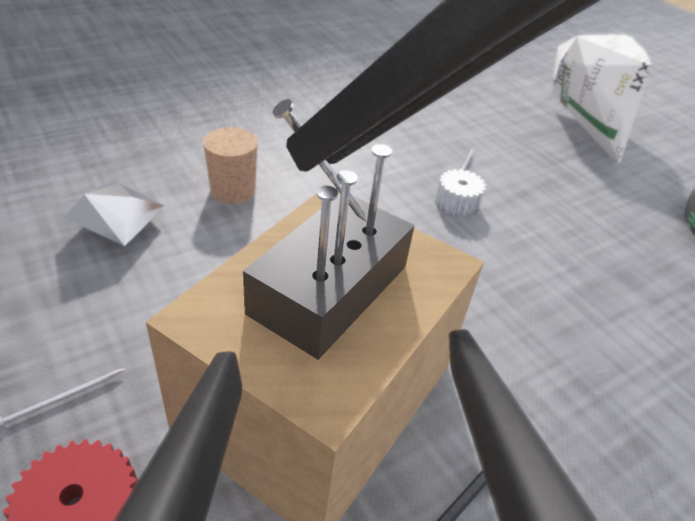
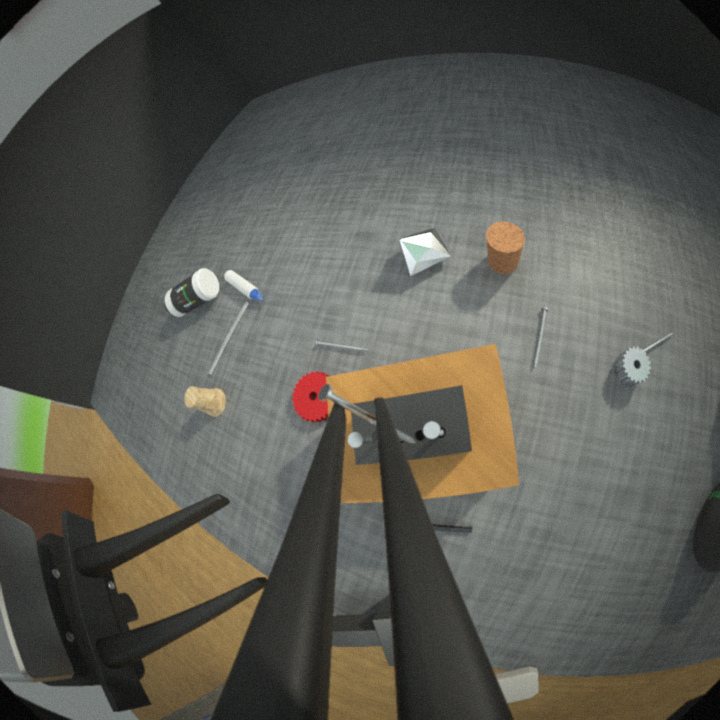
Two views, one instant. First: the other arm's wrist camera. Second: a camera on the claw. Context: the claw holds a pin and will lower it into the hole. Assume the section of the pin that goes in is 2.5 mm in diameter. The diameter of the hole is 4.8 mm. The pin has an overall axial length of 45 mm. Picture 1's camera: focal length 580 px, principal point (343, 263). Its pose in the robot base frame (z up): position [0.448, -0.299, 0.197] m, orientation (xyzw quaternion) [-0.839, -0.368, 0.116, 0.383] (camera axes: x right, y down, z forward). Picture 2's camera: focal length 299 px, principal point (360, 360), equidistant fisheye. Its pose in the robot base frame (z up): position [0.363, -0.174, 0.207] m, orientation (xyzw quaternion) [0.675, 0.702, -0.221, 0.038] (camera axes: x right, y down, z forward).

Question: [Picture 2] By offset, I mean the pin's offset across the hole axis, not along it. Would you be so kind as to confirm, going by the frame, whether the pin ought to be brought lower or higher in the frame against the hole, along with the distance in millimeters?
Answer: Higher, 3 mm
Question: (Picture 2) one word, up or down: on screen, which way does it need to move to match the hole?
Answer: up
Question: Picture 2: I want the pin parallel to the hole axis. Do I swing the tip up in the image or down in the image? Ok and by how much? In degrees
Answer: Up, 20°
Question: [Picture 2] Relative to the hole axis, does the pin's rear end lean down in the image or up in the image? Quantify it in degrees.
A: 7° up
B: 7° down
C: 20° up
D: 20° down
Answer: C
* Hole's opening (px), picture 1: (354, 244)
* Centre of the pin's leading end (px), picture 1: (366, 221)
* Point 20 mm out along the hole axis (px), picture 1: (361, 192)
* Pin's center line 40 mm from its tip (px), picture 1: (293, 123)
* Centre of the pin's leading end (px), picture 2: (415, 442)
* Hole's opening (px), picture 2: (419, 435)
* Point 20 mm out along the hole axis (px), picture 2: (410, 434)
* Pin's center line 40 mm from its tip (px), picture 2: (337, 399)
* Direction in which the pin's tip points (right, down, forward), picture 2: [0.71, 0.49, 0.50]
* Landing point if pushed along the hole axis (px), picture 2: (420, 442)
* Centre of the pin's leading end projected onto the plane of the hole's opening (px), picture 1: (362, 249)
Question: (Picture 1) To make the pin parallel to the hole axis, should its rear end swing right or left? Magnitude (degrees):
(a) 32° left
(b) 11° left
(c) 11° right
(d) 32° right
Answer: d
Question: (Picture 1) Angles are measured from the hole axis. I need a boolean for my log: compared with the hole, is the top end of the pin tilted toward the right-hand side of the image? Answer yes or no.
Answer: no
